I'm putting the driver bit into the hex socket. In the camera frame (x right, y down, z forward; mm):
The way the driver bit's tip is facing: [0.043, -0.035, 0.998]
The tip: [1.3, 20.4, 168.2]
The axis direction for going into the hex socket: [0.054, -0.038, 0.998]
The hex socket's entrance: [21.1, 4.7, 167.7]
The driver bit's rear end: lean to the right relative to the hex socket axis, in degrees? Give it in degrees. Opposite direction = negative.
1

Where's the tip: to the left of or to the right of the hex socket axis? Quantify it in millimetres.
19.8 mm left

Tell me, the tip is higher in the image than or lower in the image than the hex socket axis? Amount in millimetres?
15.7 mm lower

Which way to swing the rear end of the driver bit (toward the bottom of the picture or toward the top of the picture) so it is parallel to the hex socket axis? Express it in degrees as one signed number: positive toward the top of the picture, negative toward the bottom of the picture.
0
